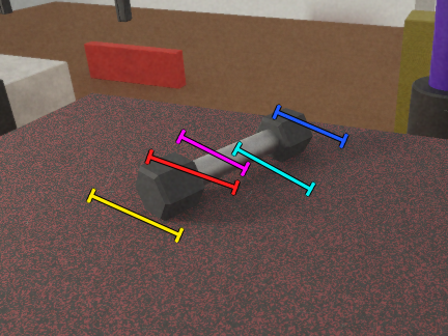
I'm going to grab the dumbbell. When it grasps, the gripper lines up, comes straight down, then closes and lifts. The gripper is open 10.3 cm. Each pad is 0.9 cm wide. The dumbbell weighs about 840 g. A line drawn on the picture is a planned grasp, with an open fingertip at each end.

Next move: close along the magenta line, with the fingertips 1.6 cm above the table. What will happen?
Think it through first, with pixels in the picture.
Open fingertips: (180, 136) and (245, 169)
Way in: clear.
The fingers overlap it by 1.8 cm from their tips.
Width at the pads: 2.3 cm
Once gripped, the pads press on it head-on.
Weight: about 840 g
Center of mass: (232, 157), 0.1 cm horizontally from the middle of where it's gripped
The pads can hold that.
Answer: It's held firmly, and lifts cleanly.
